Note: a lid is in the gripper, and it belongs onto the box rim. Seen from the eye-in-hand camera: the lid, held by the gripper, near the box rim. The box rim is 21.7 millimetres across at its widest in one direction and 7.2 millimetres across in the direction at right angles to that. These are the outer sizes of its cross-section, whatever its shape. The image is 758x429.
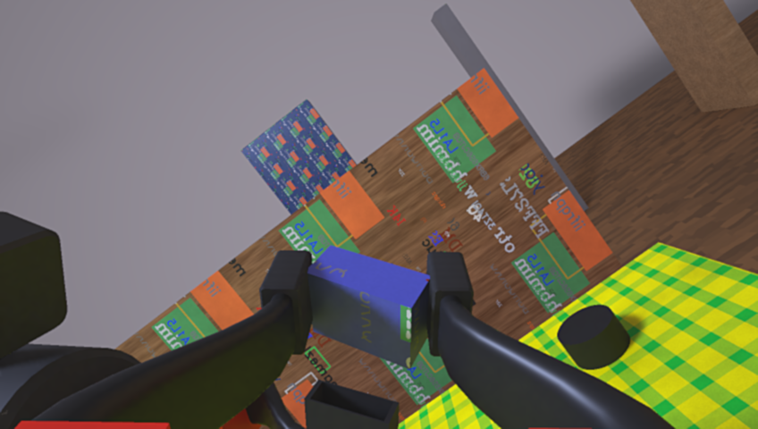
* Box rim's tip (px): [351, 400]
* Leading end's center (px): [370, 334]
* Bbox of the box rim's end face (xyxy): [304, 379, 399, 424]
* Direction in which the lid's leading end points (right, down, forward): [0.02, 0.82, 0.57]
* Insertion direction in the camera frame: [-0.01, 0.92, 0.39]
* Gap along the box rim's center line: 16 mm
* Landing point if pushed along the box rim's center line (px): [370, 388]
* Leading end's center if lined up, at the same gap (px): [350, 345]
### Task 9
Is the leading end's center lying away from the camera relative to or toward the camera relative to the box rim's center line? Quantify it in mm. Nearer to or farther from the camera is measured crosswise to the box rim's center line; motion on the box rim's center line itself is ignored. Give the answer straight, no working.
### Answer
Away, 4 mm
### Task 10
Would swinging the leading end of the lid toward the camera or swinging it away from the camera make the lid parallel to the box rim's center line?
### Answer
Toward
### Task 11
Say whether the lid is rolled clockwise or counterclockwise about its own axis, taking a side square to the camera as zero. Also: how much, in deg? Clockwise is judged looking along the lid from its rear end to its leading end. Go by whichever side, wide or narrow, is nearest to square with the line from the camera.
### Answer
Clockwise, 30°
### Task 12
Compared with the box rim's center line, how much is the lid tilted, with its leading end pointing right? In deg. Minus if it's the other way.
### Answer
+2
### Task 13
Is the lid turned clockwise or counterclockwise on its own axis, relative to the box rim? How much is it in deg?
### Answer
Clockwise, 6°
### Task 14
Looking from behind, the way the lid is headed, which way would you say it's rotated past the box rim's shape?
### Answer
Clockwise.
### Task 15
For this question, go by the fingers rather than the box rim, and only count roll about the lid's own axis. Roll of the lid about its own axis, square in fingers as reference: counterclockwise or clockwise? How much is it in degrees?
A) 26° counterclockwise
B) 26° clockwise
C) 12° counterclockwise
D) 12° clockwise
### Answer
B
